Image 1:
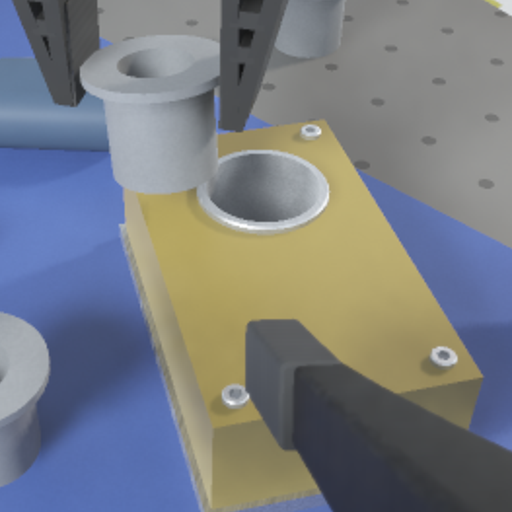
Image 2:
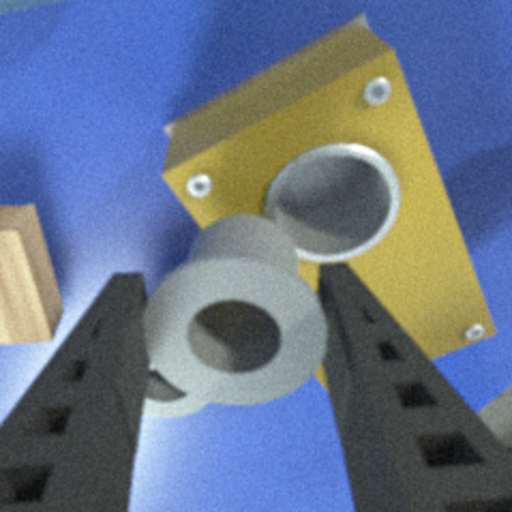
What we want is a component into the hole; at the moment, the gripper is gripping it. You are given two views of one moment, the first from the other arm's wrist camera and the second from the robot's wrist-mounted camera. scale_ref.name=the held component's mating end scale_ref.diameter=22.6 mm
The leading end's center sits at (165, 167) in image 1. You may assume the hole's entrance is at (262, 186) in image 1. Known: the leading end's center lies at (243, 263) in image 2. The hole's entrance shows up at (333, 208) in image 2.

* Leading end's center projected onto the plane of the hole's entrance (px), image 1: (166, 194)
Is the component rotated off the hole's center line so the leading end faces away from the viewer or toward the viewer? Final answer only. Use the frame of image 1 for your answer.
Toward
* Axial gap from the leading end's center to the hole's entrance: 0.007 m
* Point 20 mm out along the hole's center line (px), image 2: (356, 266)
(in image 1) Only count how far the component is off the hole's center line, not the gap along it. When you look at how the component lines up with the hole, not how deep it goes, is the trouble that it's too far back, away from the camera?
No
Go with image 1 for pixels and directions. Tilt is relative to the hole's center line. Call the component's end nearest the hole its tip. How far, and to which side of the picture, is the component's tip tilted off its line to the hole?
4° to the right
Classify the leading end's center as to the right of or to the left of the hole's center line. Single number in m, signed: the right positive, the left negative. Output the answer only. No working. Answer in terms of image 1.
-0.021
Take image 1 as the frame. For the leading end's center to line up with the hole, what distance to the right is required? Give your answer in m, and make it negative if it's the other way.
0.021
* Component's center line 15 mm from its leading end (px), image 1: (159, 102)
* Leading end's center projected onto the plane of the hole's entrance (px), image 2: (242, 243)
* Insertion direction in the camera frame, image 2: [-0.09, -0.55, 0.83]
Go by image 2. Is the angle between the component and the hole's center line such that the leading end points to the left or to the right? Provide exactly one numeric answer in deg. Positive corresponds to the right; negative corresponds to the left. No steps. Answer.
5
